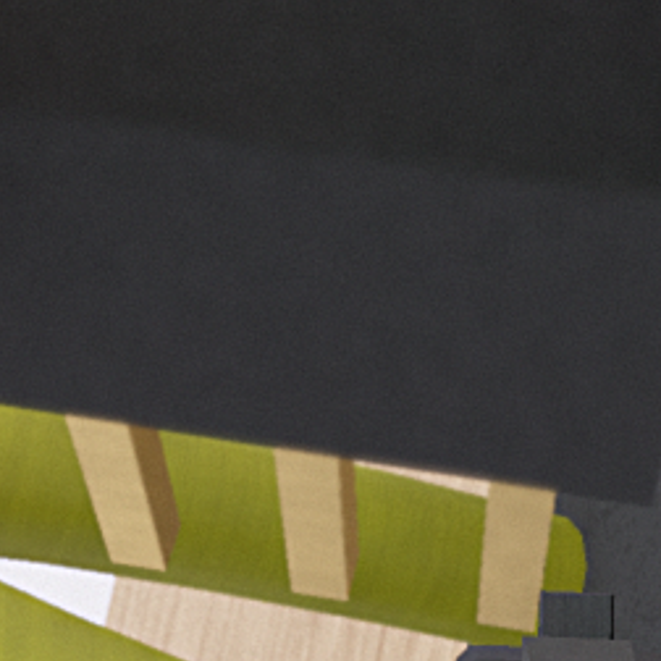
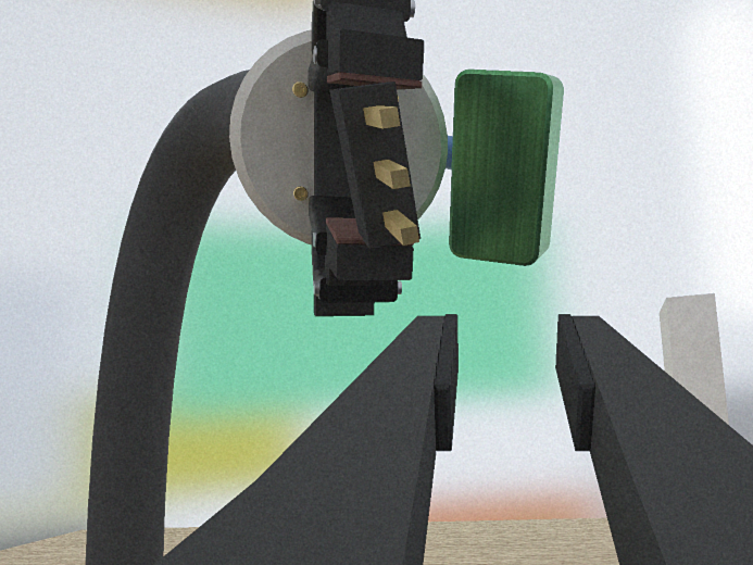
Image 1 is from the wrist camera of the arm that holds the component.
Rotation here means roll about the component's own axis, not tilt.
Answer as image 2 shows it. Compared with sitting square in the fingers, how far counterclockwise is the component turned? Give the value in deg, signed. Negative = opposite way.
13
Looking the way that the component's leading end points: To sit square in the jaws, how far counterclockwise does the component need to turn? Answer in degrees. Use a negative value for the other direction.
13
